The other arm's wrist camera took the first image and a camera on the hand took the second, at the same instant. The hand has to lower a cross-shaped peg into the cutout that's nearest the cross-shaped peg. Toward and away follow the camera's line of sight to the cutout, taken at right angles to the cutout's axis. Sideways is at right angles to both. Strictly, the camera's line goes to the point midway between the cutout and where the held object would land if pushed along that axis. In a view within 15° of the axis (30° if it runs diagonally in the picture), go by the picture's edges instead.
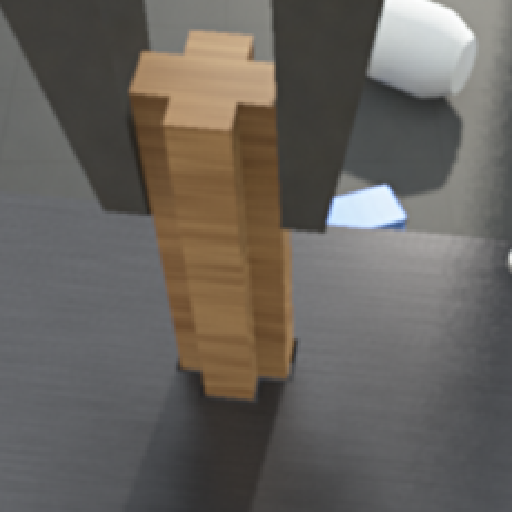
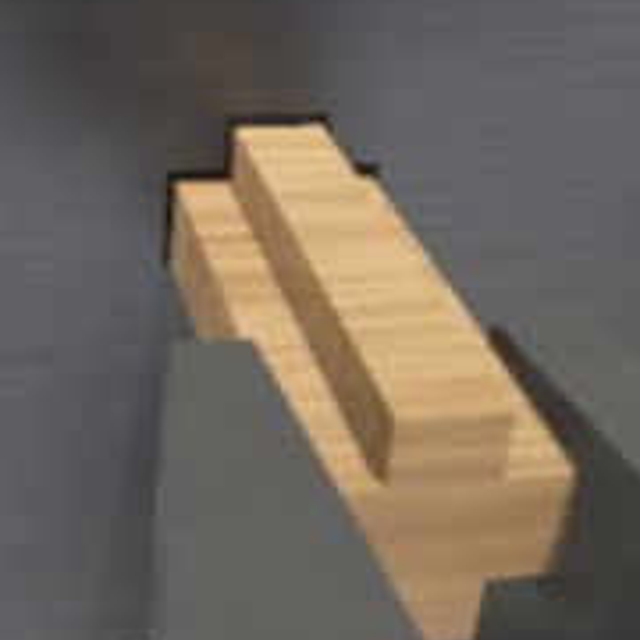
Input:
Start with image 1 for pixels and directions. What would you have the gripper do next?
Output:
It's lined up and straight, so push it straight in.
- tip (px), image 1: (237, 355)
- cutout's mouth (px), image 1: (238, 354)
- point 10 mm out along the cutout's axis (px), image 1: (233, 307)
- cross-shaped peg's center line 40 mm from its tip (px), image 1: (213, 119)
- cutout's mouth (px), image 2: (271, 216)
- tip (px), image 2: (271, 220)
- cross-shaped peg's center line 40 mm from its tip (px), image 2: (412, 490)
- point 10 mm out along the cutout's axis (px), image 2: (300, 269)
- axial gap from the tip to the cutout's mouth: 0.02 cm
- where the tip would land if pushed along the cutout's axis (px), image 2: (271, 219)
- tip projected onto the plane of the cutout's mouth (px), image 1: (237, 355)
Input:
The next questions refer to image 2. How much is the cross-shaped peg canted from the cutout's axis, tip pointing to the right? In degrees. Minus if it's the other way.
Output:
0.2
